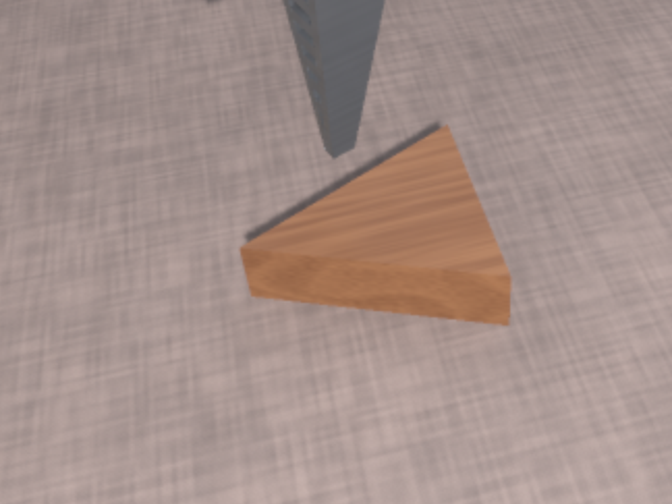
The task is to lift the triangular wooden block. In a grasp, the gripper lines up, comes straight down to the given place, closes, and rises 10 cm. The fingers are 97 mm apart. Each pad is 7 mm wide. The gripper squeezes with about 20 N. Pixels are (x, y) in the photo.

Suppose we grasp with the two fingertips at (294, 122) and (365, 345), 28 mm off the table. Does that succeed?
No
